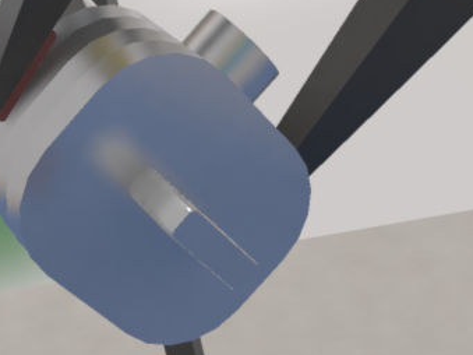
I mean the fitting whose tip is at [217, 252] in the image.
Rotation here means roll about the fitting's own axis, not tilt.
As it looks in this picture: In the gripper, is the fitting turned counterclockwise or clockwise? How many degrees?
11.4° clockwise
